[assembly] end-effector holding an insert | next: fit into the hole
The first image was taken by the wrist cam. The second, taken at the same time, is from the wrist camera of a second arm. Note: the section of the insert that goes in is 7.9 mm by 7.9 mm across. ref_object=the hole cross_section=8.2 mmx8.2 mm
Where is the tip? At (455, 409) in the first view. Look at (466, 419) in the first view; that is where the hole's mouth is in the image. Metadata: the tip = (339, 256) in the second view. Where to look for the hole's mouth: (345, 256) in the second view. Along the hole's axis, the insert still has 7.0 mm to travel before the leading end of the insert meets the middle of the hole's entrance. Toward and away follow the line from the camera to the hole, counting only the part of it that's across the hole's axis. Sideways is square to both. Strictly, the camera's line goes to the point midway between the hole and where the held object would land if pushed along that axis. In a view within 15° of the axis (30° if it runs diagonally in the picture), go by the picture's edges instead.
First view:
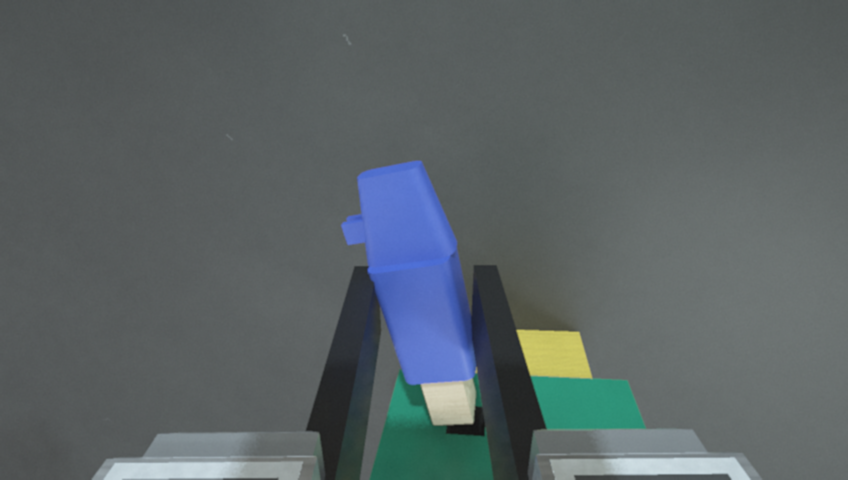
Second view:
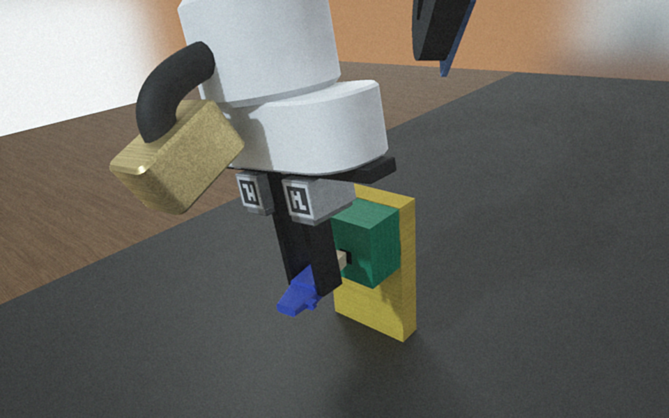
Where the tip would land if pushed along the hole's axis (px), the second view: (348, 251)
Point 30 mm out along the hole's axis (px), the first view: (463, 302)
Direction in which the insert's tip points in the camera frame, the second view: [0.50, -0.41, 0.77]

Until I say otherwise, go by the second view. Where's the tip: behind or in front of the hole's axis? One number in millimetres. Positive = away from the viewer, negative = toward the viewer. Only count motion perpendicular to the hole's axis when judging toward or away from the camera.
-4.1

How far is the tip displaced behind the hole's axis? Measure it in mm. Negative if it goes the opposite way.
-4.1

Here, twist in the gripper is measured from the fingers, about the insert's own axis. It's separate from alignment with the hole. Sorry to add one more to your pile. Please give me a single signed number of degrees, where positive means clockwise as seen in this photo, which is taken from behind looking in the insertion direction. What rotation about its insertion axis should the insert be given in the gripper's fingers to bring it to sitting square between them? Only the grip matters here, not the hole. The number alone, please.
-10

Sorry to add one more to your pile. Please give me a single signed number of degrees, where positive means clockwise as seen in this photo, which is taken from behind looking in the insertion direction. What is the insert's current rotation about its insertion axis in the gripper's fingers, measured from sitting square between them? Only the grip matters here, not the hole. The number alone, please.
10
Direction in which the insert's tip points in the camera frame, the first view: [0.23, 0.89, 0.40]
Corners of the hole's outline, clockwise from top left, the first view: (449, 404), (485, 406), (485, 436), (445, 433)

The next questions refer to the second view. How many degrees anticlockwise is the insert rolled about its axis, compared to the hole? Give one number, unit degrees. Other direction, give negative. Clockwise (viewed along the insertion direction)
-2

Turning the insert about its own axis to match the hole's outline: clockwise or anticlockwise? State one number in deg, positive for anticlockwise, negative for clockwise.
2

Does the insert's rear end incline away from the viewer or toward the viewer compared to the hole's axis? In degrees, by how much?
8° toward

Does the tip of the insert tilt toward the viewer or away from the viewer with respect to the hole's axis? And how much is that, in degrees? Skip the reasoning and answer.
8° away
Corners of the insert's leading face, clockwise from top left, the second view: (333, 248), (346, 252), (346, 264), (333, 261)
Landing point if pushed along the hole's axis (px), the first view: (456, 434)
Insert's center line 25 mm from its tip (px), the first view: (427, 306)

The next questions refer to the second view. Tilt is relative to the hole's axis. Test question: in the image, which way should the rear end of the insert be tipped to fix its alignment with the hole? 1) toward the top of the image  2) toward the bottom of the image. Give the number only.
1

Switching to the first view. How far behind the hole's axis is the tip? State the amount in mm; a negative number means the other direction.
-3.9

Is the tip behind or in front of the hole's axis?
In front
